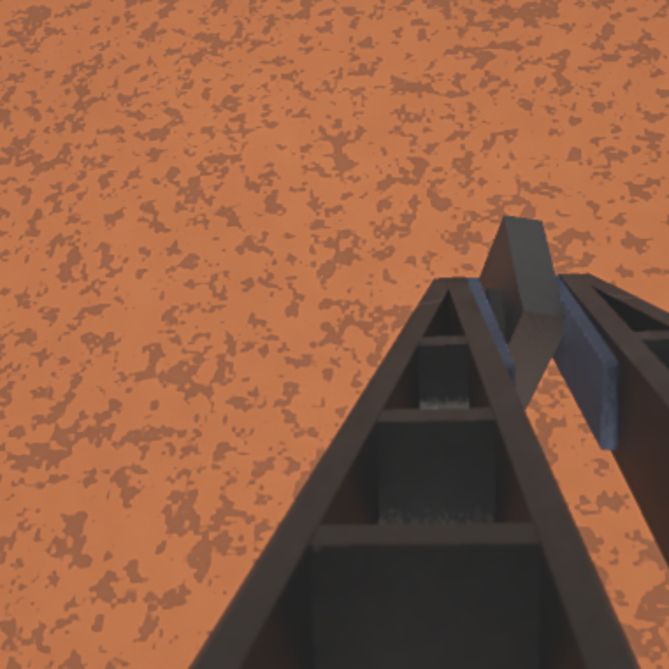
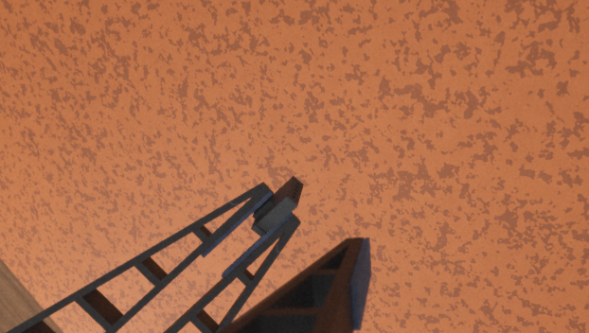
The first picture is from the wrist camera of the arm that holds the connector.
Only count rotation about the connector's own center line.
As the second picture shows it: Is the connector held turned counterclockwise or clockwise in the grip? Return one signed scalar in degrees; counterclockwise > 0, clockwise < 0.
14

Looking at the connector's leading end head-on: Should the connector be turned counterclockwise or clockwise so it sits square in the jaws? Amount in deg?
Clockwise, 14 degrees

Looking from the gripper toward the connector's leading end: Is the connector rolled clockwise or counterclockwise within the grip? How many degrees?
Clockwise, 14 degrees
